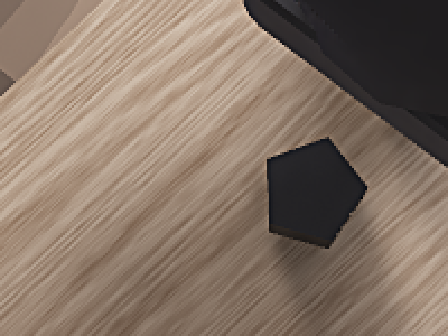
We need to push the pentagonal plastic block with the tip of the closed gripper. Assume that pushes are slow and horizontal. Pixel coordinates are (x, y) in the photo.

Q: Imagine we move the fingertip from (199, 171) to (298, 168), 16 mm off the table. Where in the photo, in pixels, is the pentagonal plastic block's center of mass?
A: (311, 194)

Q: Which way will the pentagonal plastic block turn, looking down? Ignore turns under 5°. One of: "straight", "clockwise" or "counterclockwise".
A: clockwise
